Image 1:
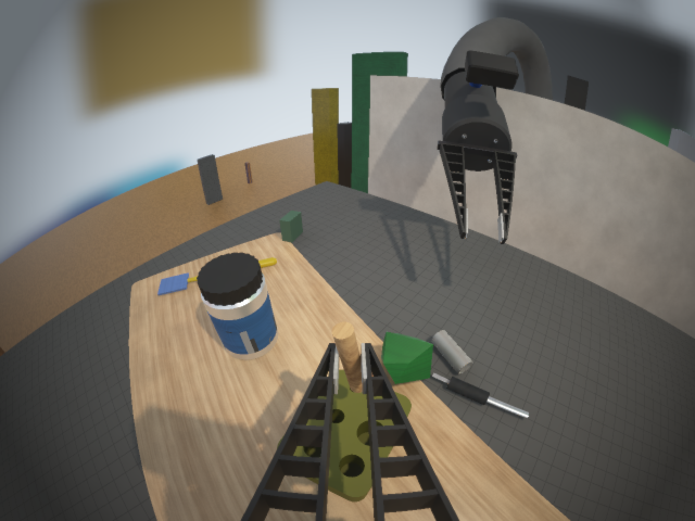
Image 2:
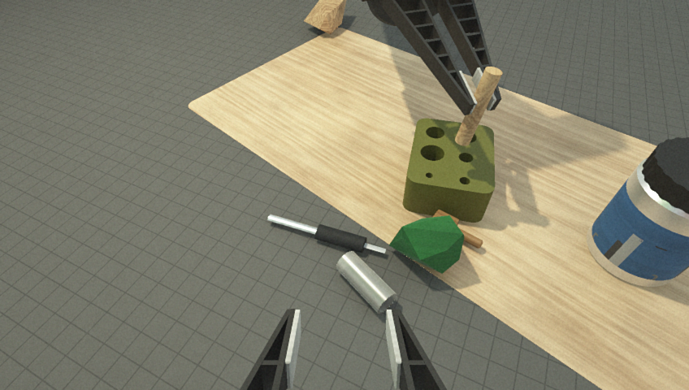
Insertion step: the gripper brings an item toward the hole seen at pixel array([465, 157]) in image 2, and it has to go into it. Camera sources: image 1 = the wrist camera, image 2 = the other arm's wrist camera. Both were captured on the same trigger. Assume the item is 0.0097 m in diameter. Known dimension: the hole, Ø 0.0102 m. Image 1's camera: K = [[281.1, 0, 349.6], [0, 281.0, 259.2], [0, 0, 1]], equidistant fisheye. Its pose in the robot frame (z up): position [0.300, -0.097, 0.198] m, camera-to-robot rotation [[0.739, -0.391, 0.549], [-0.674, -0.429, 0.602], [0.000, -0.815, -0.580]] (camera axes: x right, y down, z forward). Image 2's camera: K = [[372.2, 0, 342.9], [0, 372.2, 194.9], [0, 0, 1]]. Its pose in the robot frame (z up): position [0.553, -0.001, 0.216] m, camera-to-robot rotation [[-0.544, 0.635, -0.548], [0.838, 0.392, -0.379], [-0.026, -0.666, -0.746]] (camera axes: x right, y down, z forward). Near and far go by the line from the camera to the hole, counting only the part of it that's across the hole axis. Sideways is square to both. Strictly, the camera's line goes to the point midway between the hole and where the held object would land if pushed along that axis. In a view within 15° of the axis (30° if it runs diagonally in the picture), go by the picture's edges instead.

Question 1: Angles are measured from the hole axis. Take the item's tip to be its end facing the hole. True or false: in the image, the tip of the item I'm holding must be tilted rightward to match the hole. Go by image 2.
True
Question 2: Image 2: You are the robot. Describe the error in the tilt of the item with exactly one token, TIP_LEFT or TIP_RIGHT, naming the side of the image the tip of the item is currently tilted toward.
TIP_LEFT
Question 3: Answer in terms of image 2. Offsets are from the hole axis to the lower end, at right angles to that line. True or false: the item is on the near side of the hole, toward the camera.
True
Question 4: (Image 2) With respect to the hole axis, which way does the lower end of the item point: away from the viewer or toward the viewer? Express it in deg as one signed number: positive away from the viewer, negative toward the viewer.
-5
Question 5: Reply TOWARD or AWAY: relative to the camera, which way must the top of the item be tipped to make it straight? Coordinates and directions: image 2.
TOWARD
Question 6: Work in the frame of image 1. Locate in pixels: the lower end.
[358, 385]
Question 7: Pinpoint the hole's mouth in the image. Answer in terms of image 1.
[336, 416]
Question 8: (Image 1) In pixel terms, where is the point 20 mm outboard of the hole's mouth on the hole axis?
[334, 402]
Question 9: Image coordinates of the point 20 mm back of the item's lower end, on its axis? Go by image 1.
[353, 366]
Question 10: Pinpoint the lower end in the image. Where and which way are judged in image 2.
[462, 141]
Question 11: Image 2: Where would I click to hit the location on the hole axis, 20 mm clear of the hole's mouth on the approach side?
[472, 135]
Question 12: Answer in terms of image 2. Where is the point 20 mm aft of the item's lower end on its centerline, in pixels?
[473, 115]
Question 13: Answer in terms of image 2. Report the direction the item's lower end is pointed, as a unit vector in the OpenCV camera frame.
[-0.13, 0.69, 0.71]
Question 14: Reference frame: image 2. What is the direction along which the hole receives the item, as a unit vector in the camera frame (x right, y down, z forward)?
[0.03, 0.67, 0.75]
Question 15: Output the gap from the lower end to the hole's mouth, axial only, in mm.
25.2
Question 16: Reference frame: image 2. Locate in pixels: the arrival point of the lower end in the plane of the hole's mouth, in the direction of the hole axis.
[454, 169]
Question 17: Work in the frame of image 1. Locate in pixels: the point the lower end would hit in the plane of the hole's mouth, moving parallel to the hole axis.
[357, 404]
